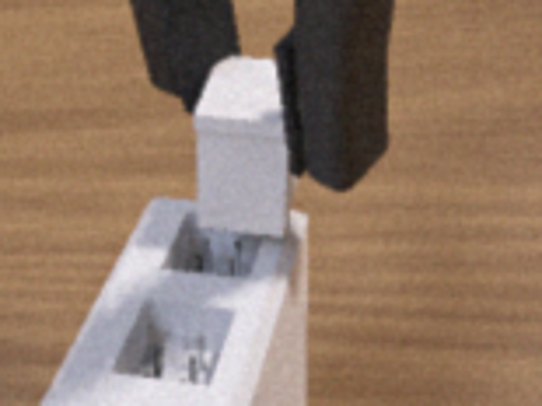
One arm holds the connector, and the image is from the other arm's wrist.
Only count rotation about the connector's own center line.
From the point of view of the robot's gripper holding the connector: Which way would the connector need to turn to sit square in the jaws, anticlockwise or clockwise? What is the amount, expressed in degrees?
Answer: clockwise, 29°

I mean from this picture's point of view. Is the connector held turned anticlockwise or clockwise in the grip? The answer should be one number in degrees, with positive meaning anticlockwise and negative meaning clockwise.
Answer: 29

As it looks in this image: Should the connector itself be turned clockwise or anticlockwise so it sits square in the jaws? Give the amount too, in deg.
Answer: clockwise, 29°

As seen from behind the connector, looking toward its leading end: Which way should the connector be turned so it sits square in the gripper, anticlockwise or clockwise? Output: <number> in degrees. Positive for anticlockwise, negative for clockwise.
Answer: -29
